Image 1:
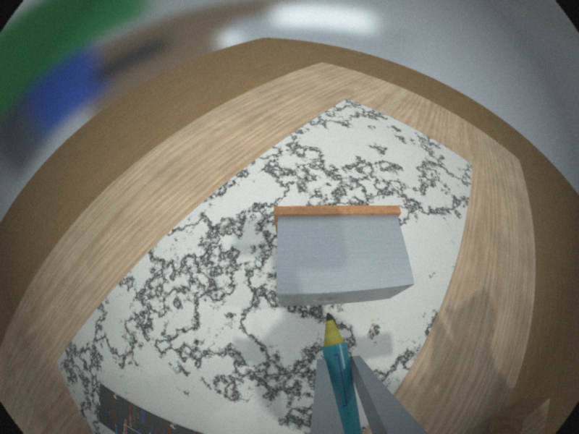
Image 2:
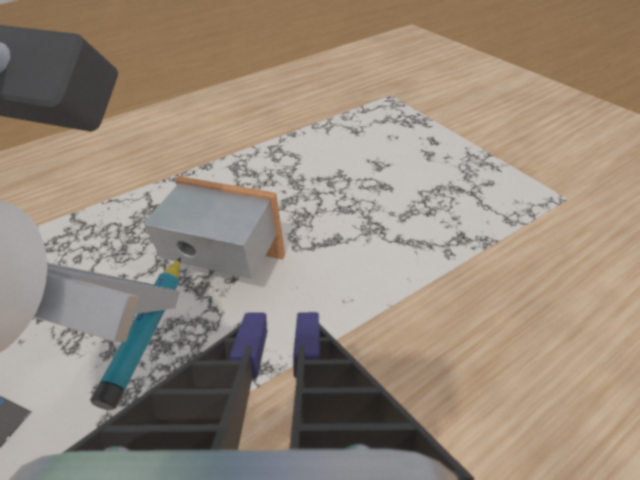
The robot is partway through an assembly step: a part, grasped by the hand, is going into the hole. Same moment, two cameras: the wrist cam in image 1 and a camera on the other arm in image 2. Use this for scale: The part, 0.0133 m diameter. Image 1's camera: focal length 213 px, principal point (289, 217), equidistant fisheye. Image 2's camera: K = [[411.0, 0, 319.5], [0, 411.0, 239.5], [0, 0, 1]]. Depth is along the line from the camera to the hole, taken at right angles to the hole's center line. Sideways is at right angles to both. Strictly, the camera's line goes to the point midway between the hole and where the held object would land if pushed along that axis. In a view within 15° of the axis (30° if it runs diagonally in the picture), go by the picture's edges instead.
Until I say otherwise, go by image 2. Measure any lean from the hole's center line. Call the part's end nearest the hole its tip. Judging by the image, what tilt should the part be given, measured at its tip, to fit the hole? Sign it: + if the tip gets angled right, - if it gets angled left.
6°
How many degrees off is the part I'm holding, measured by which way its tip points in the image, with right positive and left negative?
-6°
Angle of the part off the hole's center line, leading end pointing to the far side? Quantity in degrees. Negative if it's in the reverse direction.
4
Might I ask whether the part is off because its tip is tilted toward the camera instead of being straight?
No
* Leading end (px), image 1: (328, 312)
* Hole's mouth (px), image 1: (327, 299)
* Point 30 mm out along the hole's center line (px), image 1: (330, 353)
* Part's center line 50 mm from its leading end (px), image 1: (343, 398)
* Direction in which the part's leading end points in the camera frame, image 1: [-0.14, -0.83, 0.54]
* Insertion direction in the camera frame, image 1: [0.00, -0.84, 0.55]
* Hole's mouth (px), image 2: (186, 249)
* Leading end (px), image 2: (180, 257)
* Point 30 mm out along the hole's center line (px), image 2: (161, 283)
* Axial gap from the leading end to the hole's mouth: 7 mm
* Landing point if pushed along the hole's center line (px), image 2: (186, 249)
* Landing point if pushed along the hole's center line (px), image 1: (327, 299)
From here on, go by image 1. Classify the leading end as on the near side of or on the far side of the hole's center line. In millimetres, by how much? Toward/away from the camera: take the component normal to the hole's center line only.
0 mm
